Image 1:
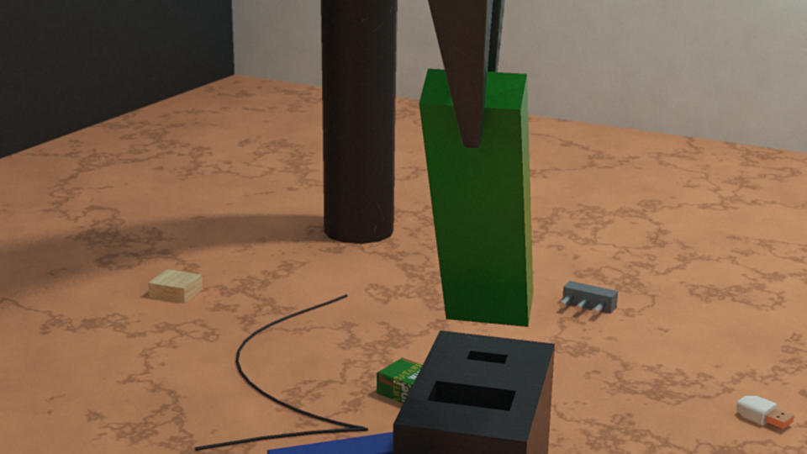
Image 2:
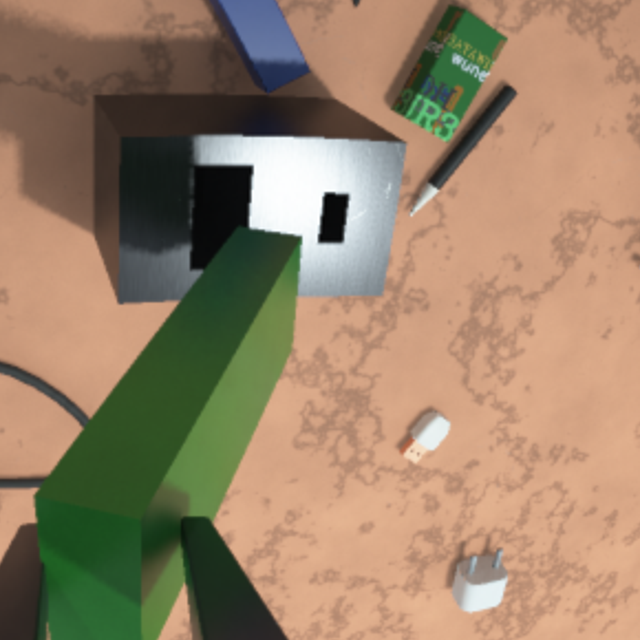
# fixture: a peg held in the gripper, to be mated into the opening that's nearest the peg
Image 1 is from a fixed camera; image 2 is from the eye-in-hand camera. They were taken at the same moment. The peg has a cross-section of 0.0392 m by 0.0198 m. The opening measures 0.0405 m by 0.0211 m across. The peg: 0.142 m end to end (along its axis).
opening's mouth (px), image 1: [472, 395]
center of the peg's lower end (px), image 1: [489, 306]
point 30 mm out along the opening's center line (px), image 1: [474, 340]
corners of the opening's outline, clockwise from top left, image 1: [436, 380], [516, 390], [509, 411], [426, 400]
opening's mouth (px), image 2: [221, 218]
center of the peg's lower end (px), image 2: [266, 289]
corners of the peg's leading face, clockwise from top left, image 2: [238, 226], [302, 235], [292, 349], [232, 338]
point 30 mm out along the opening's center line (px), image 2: [244, 249]
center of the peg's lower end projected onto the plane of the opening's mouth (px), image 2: [227, 234]
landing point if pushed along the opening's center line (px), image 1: [486, 394]
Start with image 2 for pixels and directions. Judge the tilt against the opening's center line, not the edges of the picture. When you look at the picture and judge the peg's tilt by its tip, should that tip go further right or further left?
The tip should go further left.
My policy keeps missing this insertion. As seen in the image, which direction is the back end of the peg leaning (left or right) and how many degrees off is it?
Left, 30 degrees
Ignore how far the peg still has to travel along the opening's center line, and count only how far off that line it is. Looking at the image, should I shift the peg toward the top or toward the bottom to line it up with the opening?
Shift it toward the top of the image.
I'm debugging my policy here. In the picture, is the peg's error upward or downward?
Downward
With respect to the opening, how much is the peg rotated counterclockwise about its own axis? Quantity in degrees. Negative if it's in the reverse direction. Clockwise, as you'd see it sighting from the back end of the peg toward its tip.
+2
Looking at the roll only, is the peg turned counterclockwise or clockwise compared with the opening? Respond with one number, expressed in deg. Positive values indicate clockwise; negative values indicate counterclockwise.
-2
